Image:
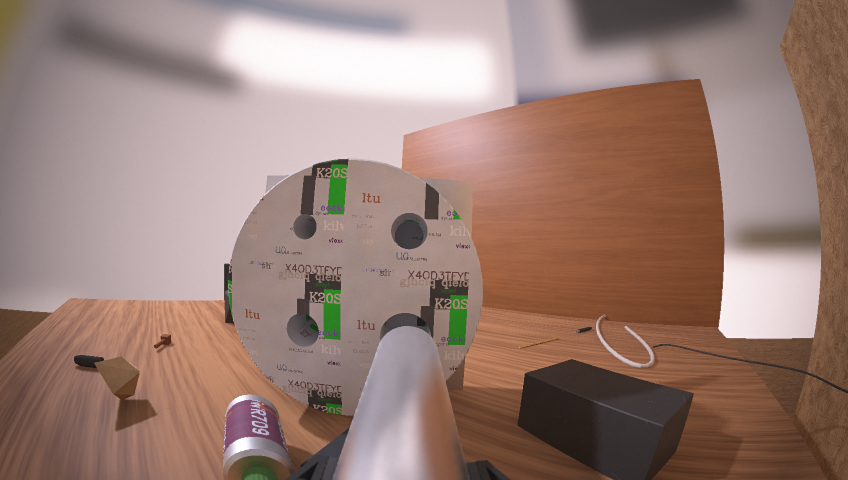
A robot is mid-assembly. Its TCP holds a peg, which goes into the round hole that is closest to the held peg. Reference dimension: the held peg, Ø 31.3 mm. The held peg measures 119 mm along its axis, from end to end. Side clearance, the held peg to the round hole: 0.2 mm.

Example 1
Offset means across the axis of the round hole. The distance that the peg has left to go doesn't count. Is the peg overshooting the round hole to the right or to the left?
right
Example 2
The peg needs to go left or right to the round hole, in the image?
Left
